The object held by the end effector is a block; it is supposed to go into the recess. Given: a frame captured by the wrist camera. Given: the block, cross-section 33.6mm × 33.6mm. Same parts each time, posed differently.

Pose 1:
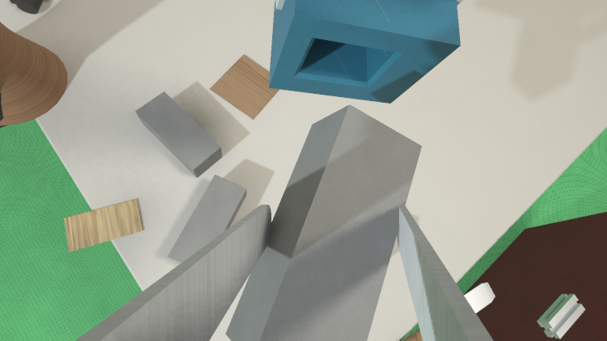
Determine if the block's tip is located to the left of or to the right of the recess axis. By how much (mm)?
8.5 mm right
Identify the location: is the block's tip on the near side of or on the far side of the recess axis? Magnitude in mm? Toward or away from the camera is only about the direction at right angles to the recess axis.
8.8 mm to the near side
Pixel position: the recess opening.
[344, 66]
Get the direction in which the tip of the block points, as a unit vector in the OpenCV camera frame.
[0.31, -0.87, 0.39]

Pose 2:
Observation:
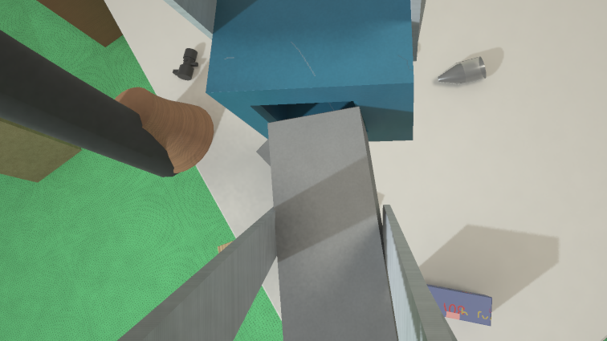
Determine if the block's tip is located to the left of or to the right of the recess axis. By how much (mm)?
2.9 mm right
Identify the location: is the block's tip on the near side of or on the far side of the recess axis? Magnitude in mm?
0.5 mm to the far side
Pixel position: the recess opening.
[315, 120]
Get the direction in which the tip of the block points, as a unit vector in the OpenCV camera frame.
[-0.15, -0.93, 0.35]

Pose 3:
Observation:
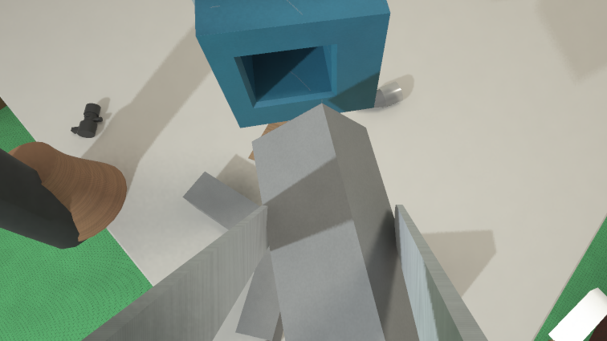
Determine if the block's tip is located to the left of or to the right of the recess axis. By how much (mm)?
4.7 mm right
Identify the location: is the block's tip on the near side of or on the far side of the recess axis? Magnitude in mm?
4.1 mm to the far side
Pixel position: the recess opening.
[291, 79]
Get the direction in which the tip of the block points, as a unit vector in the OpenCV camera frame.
[-0.26, -0.87, 0.42]

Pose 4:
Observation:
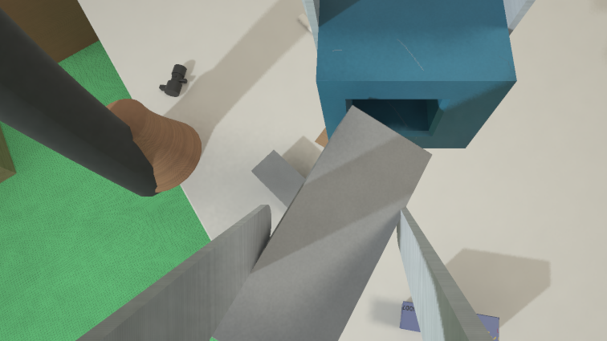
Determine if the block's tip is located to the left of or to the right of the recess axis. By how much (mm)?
5.6 mm left
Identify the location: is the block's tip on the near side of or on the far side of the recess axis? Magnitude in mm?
4.9 mm to the near side
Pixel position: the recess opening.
[393, 119]
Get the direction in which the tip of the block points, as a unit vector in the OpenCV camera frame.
[0.48, -0.82, 0.30]

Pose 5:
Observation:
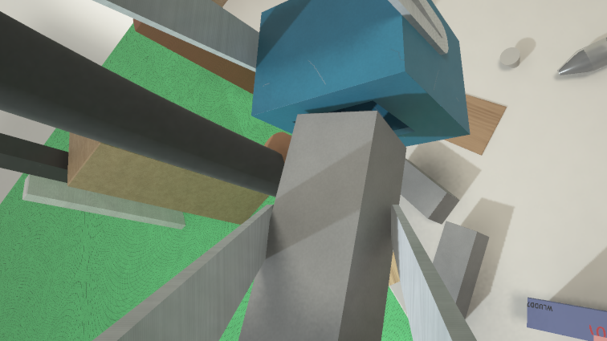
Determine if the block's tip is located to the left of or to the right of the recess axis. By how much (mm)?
0.7 mm left
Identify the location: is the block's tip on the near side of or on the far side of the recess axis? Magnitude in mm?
10.0 mm to the near side
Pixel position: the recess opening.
[356, 126]
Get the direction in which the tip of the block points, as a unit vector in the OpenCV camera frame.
[0.17, -0.90, 0.40]

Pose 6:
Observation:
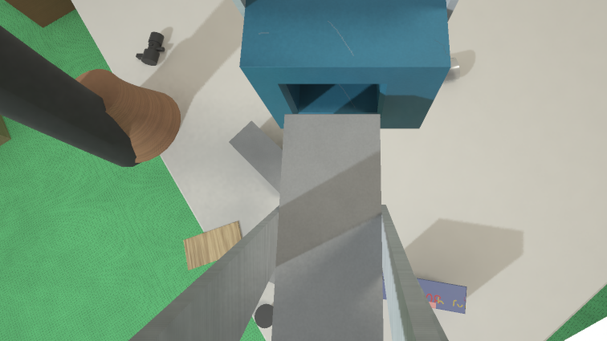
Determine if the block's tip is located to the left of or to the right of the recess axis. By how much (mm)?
0.0 mm
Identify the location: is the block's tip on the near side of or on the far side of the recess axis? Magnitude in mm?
0.0 mm
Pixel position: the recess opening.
[335, 102]
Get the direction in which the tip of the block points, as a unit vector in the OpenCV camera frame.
[0.00, -0.96, 0.29]

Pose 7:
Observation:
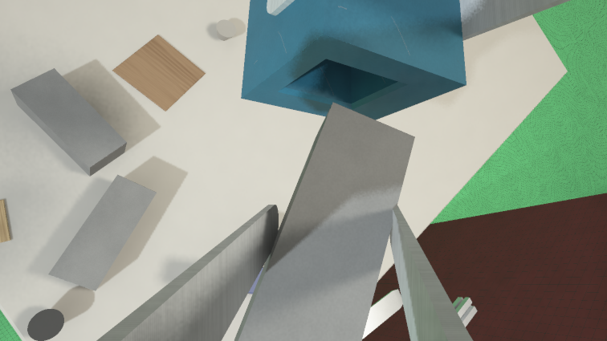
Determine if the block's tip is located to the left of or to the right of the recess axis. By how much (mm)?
8.7 mm right
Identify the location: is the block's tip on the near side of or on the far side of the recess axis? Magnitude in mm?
4.2 mm to the far side
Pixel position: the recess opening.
[341, 88]
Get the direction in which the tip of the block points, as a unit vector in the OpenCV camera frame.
[0.29, -0.83, 0.47]

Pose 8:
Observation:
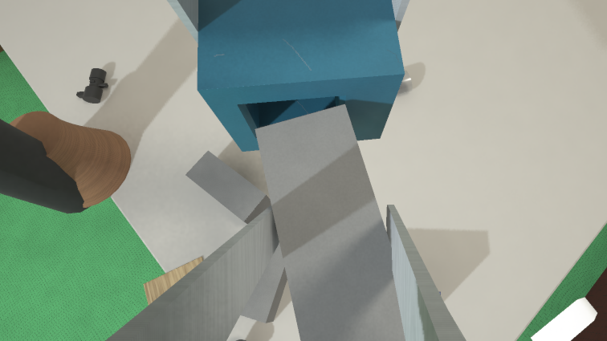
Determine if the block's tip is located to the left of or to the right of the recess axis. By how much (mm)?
3.7 mm right
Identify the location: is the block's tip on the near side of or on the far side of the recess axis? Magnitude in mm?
0.1 mm to the far side
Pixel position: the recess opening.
[296, 119]
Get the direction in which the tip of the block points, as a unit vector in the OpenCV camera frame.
[-0.29, -0.88, 0.38]
